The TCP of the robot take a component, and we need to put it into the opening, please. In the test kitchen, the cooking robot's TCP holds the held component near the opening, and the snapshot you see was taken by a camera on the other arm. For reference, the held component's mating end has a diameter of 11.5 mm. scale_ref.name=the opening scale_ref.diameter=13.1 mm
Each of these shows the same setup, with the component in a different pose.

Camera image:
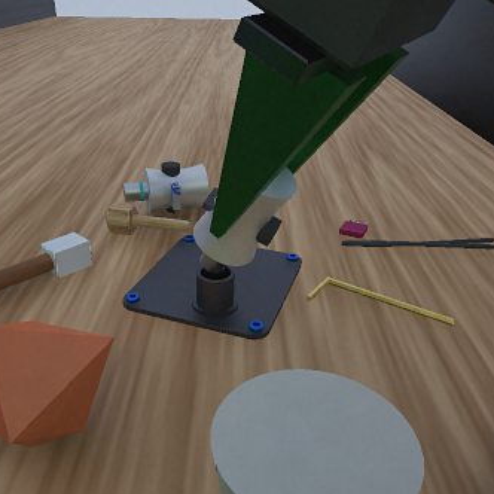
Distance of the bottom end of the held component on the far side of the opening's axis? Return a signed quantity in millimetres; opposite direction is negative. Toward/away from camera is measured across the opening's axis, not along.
1.1
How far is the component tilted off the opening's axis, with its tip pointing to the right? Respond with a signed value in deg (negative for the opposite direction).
-21
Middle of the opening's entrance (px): (215, 271)

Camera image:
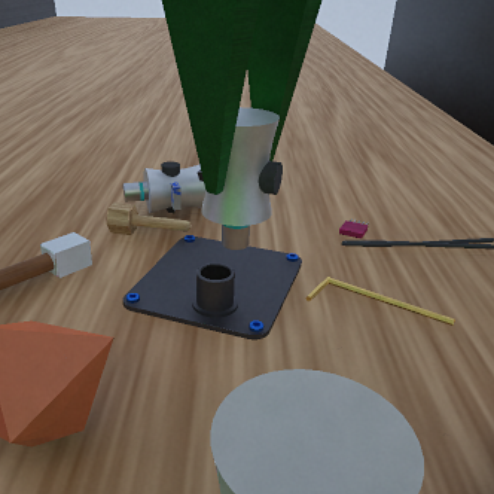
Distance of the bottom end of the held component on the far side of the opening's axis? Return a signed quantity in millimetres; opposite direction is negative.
-5.0
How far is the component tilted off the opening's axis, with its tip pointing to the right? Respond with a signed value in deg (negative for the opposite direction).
0
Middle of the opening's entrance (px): (215, 271)

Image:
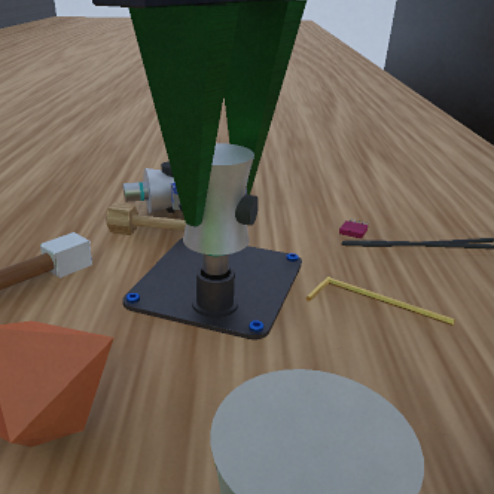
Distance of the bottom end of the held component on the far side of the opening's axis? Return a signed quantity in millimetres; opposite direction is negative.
0.0
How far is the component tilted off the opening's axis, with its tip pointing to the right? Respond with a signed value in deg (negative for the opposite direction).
0
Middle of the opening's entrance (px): (215, 271)

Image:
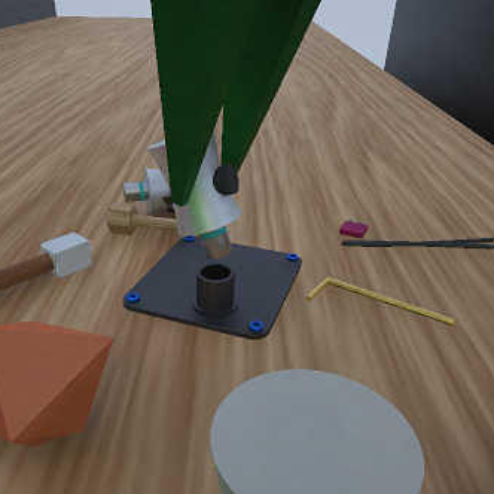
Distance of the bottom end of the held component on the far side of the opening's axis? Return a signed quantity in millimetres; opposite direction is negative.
0.3
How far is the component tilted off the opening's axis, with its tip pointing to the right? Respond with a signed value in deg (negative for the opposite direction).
19
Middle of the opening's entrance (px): (215, 271)

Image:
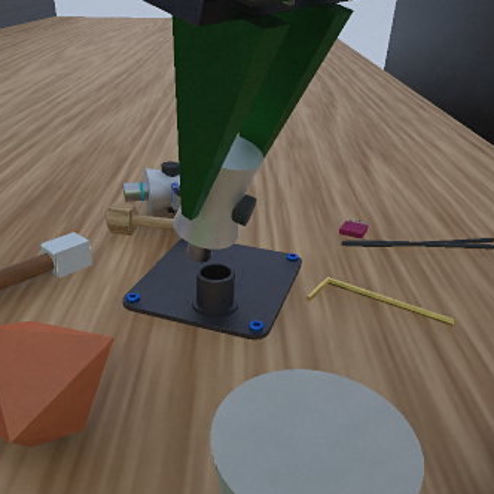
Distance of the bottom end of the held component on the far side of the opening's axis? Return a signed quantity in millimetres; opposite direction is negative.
4.2
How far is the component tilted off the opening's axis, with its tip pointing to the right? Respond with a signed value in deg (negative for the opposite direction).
-12
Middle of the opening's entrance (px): (215, 271)

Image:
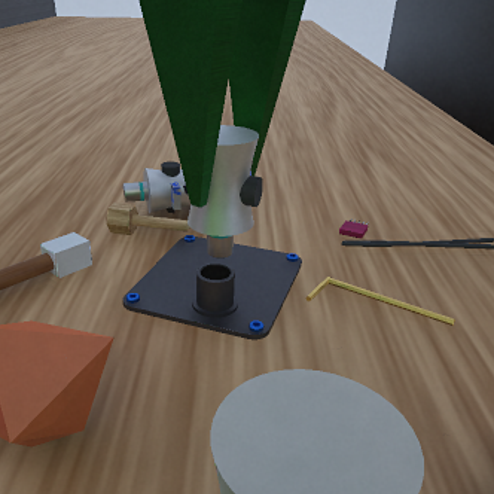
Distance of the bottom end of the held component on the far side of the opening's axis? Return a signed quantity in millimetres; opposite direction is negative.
4.8
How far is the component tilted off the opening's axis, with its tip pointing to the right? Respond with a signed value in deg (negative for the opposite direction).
0
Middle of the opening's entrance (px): (215, 271)

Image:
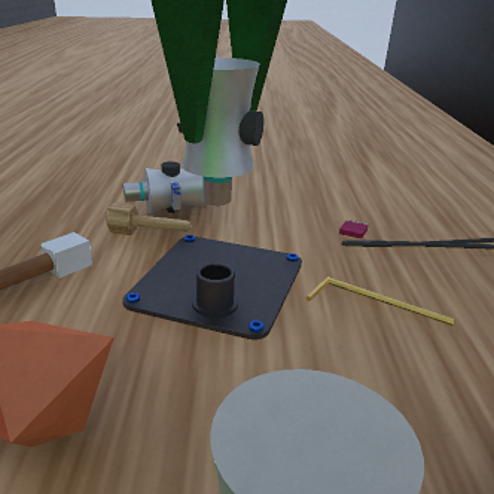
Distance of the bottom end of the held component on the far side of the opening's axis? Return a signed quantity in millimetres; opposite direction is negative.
0.8
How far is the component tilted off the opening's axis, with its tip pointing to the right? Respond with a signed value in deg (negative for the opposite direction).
0
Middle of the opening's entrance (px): (215, 271)

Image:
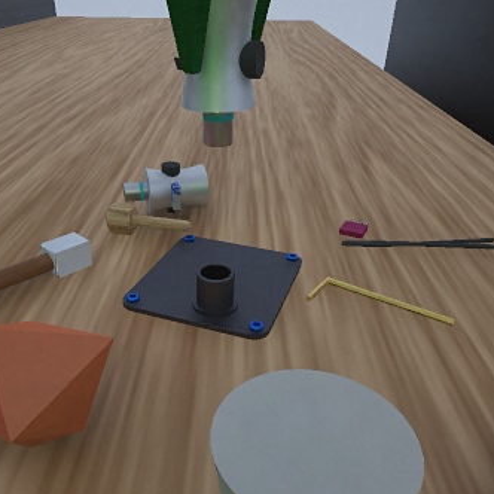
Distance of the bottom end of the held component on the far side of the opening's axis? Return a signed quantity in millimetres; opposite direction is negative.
4.4
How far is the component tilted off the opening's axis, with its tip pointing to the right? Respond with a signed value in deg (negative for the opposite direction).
1
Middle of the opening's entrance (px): (215, 271)
